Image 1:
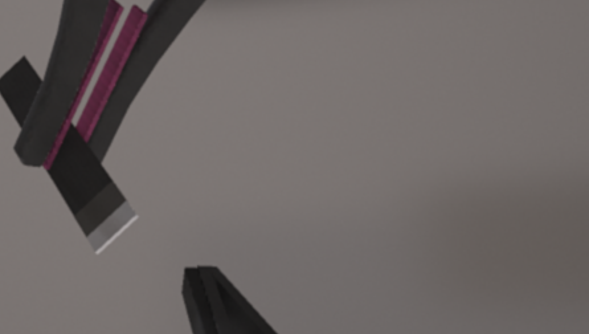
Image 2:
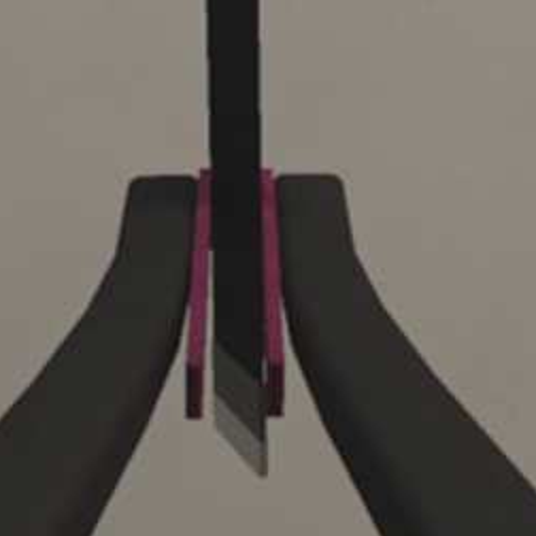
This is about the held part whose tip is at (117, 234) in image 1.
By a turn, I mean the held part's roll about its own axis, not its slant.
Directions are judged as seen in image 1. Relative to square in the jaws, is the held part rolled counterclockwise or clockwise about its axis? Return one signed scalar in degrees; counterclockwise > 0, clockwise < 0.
-27
